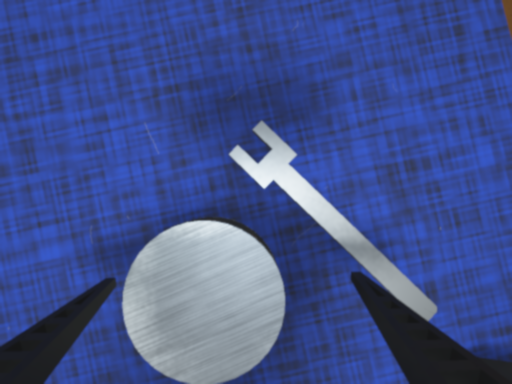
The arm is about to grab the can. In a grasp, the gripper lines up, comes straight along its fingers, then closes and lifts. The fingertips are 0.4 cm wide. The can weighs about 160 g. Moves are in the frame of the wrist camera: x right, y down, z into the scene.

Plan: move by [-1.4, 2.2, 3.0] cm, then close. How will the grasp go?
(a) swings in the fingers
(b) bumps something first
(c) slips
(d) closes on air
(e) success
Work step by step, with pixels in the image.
Open fingertips: [116, 304] and [307, 299]
Their height above the table: 2.4 cm
Way in: clear.
The fingers overlap it by 1.2 cm from their tips.
Width at the pads: 8.4 cm
Once gripped, the pads press on it about 5° from head-on.
Weight: about 160 g
Center of mass: [209, 291]
The pads can hold that.
Answer: e
